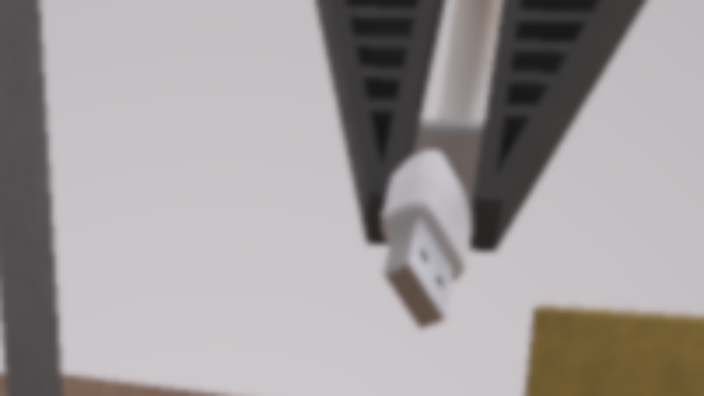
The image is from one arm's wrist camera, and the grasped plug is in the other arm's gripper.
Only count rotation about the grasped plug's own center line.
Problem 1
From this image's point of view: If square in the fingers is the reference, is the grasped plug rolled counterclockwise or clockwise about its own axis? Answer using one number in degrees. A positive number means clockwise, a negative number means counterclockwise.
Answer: -31.7
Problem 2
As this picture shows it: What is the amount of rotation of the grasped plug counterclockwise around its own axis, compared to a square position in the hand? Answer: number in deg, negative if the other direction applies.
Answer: 31.7
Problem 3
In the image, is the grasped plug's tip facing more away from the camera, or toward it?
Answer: toward
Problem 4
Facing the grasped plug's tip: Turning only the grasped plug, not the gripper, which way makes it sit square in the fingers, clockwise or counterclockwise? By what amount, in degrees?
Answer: 31.7 degrees clockwise
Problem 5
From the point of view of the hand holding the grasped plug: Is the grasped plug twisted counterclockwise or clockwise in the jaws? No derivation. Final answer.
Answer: clockwise
